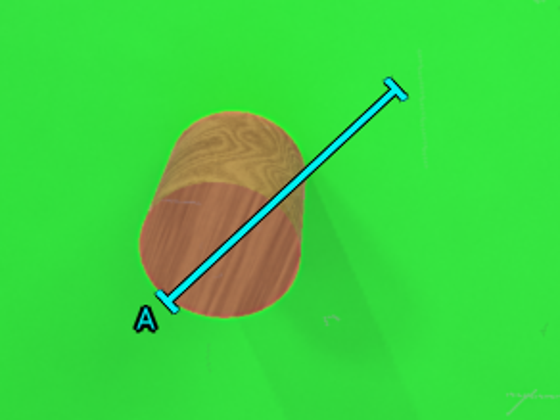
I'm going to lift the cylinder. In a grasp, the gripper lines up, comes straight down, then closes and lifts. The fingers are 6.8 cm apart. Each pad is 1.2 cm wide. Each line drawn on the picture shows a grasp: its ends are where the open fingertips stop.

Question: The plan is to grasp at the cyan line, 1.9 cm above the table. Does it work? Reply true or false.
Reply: true
